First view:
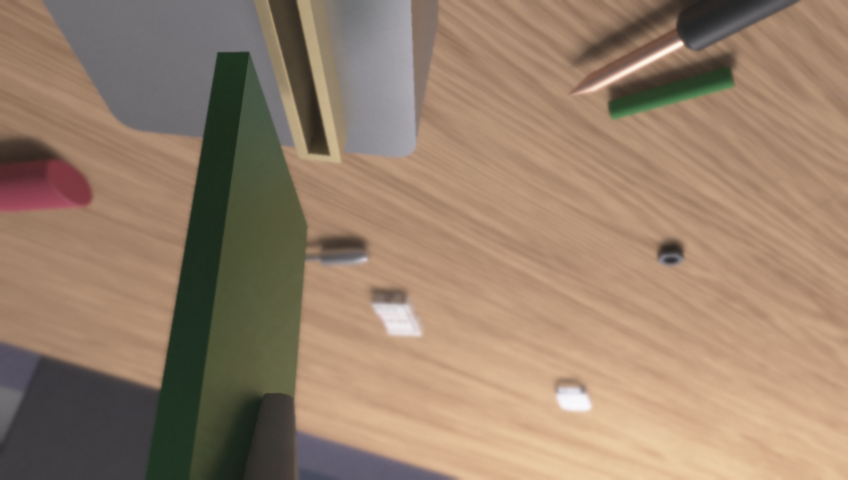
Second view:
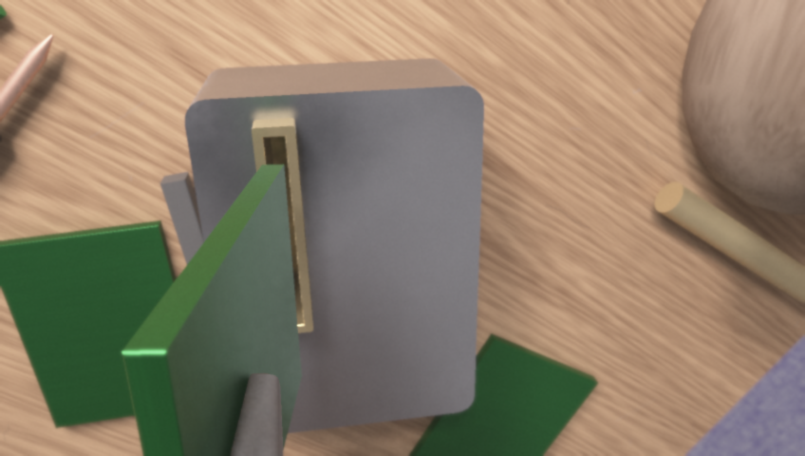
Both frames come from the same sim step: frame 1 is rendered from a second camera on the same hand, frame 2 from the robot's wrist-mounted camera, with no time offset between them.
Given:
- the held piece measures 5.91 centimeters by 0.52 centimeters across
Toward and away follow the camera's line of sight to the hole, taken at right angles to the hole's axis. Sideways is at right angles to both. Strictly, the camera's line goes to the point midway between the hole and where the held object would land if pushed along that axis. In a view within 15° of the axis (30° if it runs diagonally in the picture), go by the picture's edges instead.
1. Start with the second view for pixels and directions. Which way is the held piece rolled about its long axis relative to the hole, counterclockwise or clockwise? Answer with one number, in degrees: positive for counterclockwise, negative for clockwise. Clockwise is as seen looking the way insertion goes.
-1
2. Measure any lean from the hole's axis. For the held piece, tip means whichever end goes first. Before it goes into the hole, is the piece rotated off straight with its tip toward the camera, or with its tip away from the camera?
It's rotated with its tip away from the camera.
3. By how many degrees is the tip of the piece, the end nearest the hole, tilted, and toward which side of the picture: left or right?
9° to the right
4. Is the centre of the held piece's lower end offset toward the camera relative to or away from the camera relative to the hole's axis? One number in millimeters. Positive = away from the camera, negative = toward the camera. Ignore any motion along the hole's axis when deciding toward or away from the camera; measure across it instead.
+0.1
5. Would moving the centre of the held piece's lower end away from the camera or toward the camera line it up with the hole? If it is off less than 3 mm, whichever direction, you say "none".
none
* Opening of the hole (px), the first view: (298, 69)
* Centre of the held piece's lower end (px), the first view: (271, 155)
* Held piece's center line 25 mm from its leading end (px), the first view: (259, 267)
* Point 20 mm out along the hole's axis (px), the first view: (275, 140)
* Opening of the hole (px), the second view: (284, 237)
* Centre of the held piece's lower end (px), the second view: (283, 277)
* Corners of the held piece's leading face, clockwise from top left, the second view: (262, 164), (284, 164), (301, 375), (282, 376)
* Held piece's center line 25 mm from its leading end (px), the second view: (263, 326)
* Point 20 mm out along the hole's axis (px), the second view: (283, 270)
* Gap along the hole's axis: 23.8 mm
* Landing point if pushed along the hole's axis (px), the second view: (284, 237)
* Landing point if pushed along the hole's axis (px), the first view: (298, 69)
